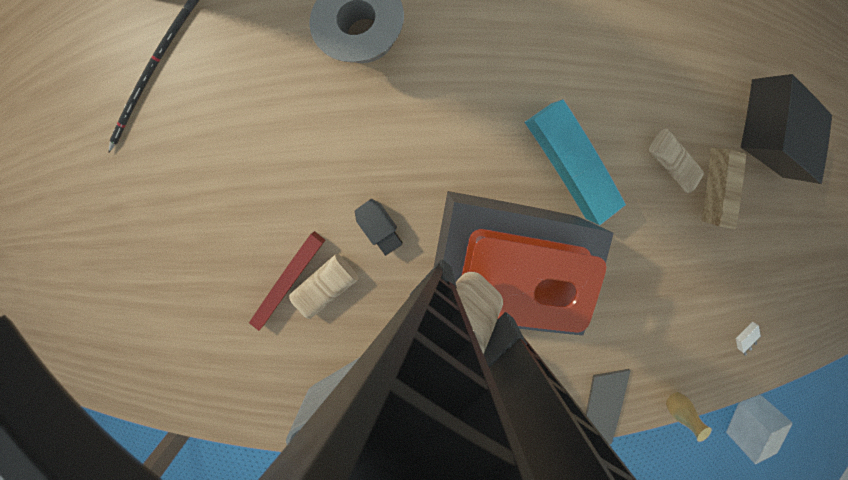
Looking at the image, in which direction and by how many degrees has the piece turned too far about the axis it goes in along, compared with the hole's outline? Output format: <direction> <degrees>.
clockwise 30.8
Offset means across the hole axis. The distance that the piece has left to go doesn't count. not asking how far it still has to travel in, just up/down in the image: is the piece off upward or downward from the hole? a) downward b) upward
b
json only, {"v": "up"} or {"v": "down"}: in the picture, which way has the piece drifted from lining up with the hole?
{"v": "up"}
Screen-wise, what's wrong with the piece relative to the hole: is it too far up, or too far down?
It's too far up on the screen.
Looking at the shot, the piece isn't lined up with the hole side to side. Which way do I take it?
Right
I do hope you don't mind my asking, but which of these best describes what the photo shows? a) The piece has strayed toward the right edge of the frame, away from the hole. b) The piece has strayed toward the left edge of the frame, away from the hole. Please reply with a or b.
b
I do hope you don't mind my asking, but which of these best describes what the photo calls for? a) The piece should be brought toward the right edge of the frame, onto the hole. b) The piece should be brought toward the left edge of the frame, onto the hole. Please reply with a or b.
a
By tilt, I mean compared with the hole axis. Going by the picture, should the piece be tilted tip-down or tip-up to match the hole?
tip-up
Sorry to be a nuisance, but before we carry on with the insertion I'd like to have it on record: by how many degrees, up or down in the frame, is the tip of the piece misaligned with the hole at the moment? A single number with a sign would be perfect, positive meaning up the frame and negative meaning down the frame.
-2.9°
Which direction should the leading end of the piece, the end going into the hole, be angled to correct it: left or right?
left
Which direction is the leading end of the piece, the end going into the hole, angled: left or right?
right
